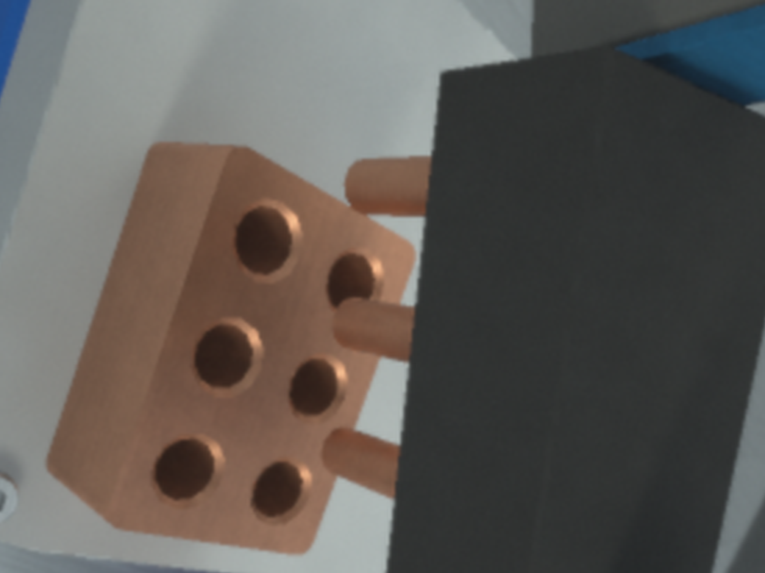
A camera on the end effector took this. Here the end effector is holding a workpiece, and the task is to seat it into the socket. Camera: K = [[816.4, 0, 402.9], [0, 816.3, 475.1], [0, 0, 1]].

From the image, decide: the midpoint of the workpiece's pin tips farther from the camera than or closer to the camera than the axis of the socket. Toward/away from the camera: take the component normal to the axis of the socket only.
Farther
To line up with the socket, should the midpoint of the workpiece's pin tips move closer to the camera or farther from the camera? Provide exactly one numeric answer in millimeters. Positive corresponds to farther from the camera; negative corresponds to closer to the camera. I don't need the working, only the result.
-4.1
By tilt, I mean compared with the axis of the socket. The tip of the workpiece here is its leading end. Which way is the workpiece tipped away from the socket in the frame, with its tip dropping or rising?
dropping
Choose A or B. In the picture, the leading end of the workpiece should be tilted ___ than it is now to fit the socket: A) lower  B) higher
B
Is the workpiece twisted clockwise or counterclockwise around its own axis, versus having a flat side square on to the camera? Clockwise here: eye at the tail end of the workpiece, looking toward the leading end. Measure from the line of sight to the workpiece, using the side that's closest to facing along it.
Counterclockwise
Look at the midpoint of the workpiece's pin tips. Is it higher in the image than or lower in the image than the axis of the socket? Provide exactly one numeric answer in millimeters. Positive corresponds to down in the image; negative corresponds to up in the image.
-8.5
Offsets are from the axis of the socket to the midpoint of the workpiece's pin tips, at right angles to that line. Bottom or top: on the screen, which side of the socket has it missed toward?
top
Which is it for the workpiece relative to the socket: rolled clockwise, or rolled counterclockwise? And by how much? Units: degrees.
16 deg counterclockwise
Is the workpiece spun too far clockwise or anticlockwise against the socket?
anticlockwise
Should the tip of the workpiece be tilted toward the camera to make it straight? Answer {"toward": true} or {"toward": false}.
{"toward": true}
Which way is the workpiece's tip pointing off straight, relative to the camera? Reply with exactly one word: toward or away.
away
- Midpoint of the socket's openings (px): (275, 374)
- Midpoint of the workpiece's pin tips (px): (402, 326)
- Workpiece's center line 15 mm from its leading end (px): (518, 348)
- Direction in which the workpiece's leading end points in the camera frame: [-0.65, -0.25, 0.72]
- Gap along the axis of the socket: 11.7 mm
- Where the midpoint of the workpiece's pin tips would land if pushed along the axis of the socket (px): (330, 306)
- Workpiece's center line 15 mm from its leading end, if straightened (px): (519, 358)
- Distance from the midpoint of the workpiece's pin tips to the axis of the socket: 9.5 mm
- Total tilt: 4 deg
